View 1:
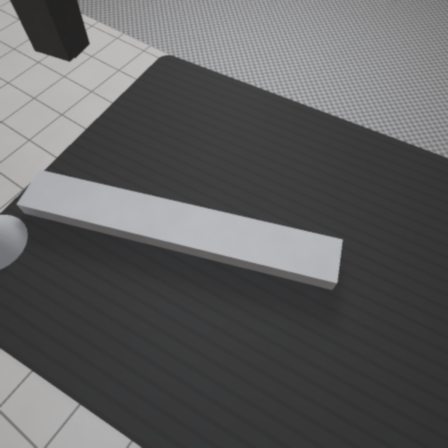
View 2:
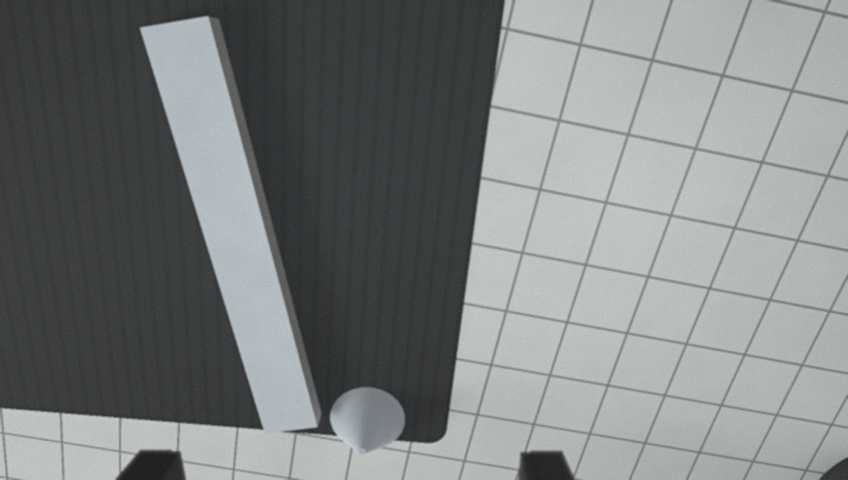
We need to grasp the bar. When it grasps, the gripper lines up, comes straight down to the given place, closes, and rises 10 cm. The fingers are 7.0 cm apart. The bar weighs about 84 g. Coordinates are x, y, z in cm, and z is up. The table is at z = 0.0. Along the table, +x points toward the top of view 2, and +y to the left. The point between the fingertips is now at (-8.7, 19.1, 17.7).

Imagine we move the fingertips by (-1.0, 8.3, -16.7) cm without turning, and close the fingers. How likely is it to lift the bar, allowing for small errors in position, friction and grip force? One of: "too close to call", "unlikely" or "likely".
too close to call
